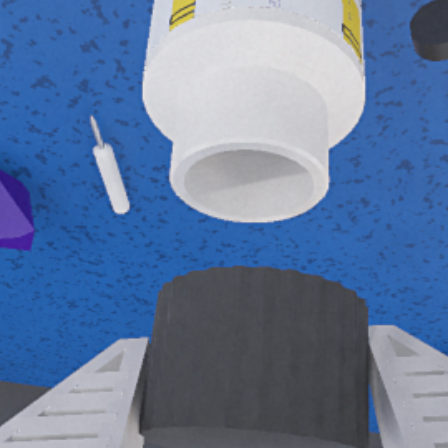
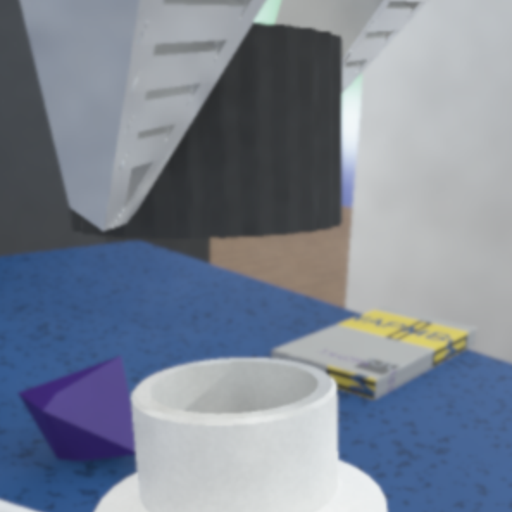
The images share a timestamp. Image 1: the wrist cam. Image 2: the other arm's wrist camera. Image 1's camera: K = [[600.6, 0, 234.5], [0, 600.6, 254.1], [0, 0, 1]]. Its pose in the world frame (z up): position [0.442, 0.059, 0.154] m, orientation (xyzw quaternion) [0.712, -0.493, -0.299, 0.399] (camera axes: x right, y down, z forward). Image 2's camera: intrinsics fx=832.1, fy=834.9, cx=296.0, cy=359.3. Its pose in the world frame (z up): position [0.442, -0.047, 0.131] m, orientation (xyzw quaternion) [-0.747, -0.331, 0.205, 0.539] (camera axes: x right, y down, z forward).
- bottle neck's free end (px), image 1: [248, 187]
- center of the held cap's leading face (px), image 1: [261, 308]
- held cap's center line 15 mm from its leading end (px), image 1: [255, 394]
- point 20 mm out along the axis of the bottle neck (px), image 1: [244, 284]
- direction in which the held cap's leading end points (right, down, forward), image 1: [0.09, -0.90, 0.42]
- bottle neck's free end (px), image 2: [234, 385]
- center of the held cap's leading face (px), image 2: [208, 224]
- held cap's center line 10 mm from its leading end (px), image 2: [205, 148]
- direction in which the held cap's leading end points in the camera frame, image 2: [0.01, 0.97, 0.25]
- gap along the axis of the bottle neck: 23.9 mm
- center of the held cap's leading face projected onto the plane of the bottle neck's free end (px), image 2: [218, 391]
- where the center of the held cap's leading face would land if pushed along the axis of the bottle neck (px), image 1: [265, 189]

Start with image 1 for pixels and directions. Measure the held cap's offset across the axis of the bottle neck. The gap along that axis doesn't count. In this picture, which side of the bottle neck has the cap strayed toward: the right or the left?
It has strayed toward the right.

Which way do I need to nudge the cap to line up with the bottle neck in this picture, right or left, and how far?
Left, 3.3 mm

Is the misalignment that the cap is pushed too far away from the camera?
Yes

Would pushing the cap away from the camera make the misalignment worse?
Yes

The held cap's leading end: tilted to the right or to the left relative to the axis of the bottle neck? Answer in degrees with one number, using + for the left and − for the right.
-2

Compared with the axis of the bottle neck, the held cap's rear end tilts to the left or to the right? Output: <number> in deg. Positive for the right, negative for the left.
-2

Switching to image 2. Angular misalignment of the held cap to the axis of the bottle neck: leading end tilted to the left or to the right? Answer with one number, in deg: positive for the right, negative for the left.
-1
